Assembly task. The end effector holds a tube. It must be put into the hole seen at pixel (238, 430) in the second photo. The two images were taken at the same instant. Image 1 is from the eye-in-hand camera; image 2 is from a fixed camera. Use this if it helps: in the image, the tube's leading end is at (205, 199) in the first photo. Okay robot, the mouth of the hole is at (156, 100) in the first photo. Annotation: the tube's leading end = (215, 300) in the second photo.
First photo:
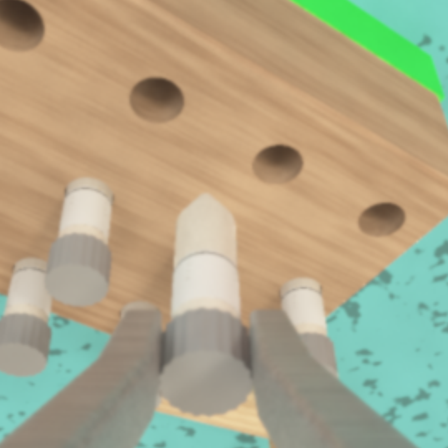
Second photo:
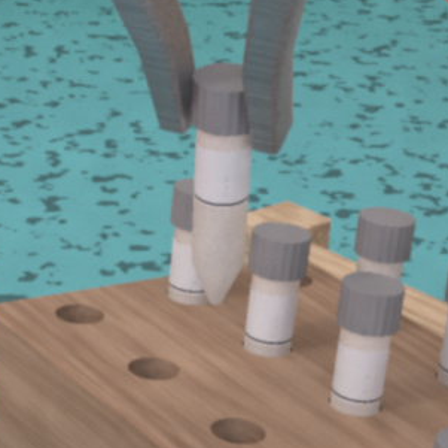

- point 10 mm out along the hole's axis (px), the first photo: (155, 124)
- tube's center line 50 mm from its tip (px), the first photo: (205, 341)
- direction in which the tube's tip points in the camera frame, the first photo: [0.00, -0.62, 0.78]
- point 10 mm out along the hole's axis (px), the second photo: (242, 394)
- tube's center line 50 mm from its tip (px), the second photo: (225, 120)
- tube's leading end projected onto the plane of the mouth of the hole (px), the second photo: (202, 408)
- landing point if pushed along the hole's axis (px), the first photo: (205, 122)
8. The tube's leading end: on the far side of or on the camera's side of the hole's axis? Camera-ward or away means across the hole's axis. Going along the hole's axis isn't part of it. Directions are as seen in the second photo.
far side
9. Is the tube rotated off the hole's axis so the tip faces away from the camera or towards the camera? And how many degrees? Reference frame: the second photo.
away, 10 degrees
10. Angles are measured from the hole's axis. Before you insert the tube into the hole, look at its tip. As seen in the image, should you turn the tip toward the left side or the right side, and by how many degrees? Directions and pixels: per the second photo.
The left side, 3 degrees
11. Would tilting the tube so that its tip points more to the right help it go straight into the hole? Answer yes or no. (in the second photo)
no
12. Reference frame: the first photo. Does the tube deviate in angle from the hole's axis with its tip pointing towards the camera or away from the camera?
away
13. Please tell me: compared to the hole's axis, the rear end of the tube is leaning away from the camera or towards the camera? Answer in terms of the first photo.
towards
